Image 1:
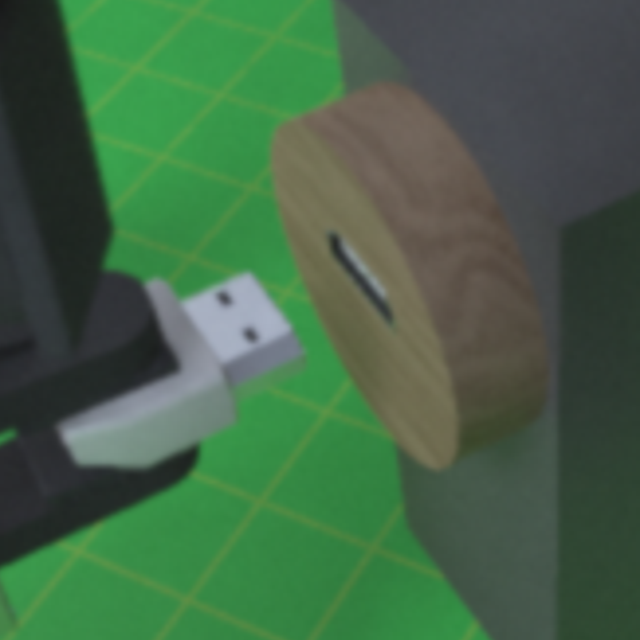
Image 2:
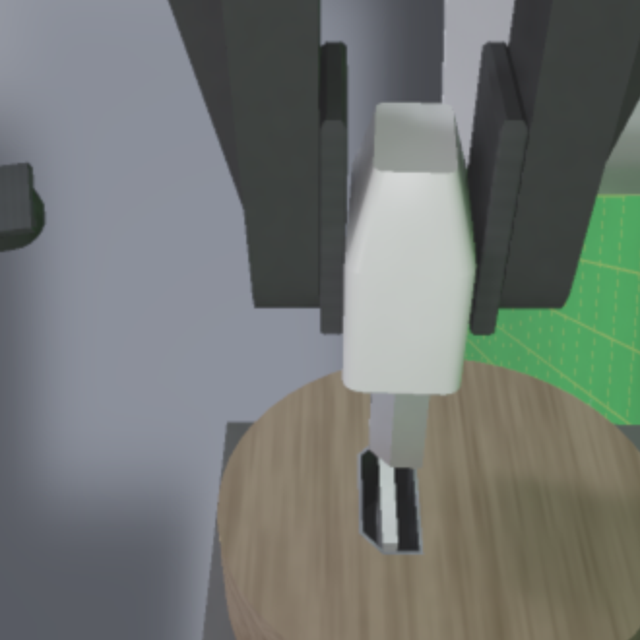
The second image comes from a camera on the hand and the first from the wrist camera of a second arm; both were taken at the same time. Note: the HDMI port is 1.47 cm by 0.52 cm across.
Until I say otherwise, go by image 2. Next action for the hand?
Turn the held HDMI connector 3° counterclockwise, as seen from its tail end. Then guide it straight in.
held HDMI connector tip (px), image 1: [275, 314]
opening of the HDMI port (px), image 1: [359, 275]
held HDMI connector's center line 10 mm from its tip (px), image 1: [193, 352]
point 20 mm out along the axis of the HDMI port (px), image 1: [197, 349]
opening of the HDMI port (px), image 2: [388, 492]
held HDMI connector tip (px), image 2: [395, 413]
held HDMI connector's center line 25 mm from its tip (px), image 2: [413, 152]
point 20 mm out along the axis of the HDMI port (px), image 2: [399, 328]
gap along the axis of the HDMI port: 10.5 mm
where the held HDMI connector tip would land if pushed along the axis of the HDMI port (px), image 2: [389, 493]
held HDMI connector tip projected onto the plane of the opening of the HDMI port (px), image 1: [359, 275]
